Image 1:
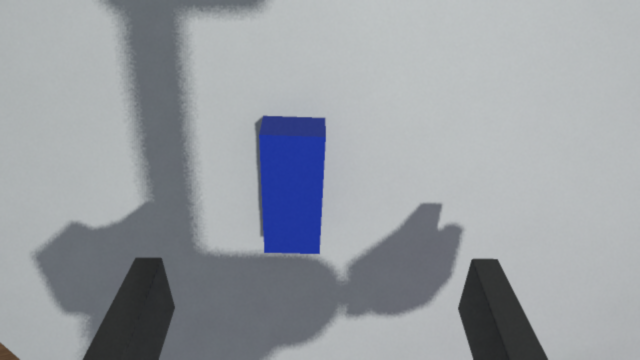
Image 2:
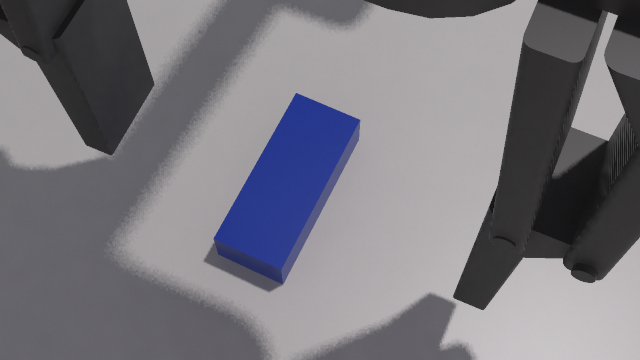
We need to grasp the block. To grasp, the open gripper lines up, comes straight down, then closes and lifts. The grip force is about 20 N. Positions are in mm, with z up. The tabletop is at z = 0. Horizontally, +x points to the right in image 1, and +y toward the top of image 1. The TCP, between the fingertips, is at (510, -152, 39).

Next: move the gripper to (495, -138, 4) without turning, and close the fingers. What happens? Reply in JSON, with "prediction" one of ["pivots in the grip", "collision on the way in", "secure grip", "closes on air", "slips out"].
{"prediction": "secure grip"}

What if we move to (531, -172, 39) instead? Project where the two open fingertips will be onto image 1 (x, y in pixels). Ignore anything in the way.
(244, 325) and (516, 326)

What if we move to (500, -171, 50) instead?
(137, 353) and (428, 354)
